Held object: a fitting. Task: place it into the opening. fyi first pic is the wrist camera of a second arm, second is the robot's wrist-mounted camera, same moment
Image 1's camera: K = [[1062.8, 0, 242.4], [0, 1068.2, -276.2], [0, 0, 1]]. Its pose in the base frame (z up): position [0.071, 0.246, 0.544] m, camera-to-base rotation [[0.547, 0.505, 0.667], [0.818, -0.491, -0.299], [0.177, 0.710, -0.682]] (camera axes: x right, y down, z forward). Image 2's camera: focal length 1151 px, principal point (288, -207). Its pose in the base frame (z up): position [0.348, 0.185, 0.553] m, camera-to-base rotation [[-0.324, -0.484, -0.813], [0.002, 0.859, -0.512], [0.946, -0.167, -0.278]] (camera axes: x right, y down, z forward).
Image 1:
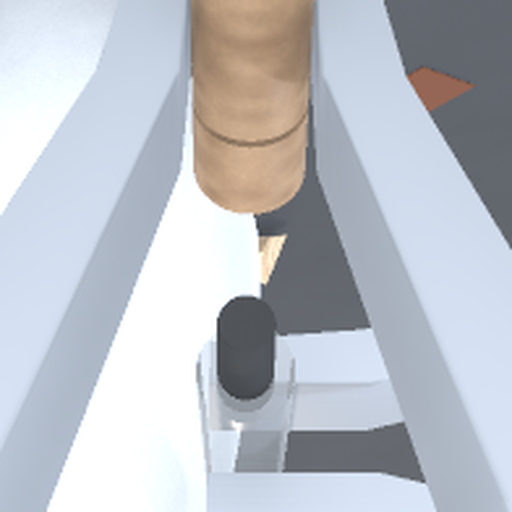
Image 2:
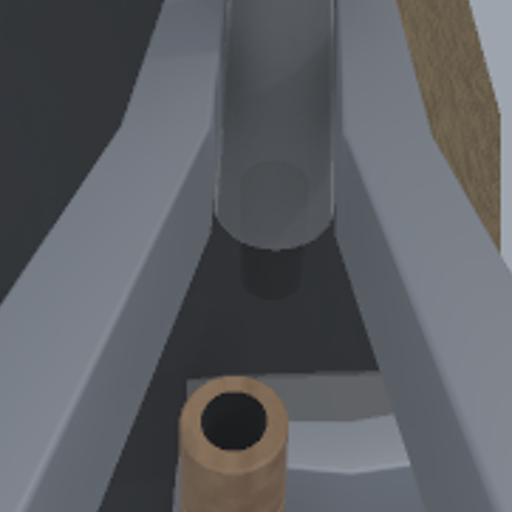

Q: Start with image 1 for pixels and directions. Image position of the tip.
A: (246, 322)
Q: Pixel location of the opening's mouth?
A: (249, 166)
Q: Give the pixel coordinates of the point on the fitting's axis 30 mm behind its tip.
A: (244, 445)
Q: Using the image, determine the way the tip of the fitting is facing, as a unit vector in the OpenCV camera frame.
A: [0.01, -0.88, -0.48]
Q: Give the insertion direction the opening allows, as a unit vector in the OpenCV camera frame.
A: [0.01, -0.88, -0.48]
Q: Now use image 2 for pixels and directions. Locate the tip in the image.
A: (271, 274)
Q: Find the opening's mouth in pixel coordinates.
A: (234, 420)
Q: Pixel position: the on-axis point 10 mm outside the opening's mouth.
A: (235, 365)
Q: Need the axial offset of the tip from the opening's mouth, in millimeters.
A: 25.4 mm
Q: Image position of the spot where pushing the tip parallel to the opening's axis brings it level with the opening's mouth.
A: (266, 421)
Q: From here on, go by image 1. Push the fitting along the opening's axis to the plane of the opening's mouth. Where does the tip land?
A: (248, 195)
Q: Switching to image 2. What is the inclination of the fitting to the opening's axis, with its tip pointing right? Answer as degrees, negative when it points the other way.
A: 0
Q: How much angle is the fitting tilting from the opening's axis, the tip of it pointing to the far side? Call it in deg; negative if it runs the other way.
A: 0
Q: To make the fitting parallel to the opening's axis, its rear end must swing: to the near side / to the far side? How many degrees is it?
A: 0 degrees
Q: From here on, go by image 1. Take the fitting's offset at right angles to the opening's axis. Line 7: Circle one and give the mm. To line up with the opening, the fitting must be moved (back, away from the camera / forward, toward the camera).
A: Back, away from the camera, 4.2 mm
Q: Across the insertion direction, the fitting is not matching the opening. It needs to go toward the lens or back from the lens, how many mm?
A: Back from the lens, 4.2 mm.
